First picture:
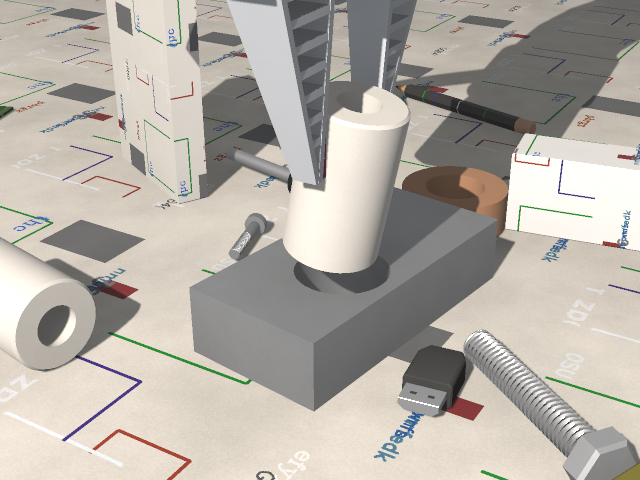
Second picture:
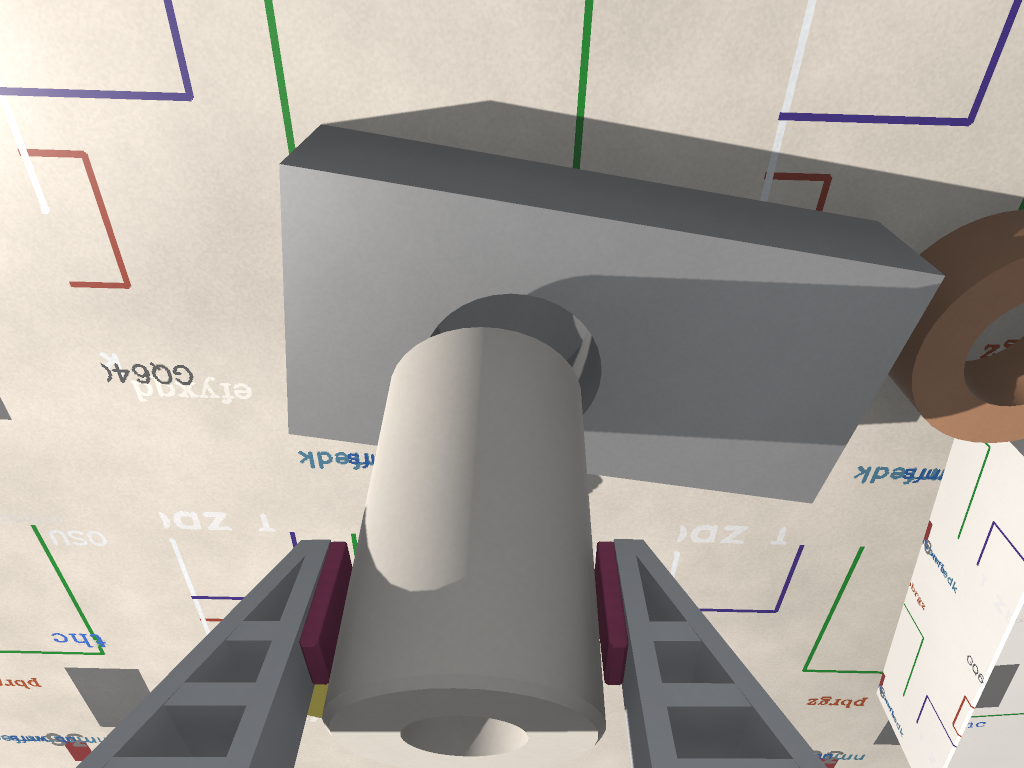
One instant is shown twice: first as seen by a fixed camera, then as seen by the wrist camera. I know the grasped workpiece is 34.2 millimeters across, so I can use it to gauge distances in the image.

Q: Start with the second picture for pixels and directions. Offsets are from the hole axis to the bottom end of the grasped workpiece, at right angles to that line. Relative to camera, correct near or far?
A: Far
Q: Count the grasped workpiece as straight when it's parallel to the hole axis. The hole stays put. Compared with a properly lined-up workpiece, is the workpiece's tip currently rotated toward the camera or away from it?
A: The tip is rotated 11° toward the camera.
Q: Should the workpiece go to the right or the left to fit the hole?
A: It should go to the right.
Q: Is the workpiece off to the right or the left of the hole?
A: It's off to the left.
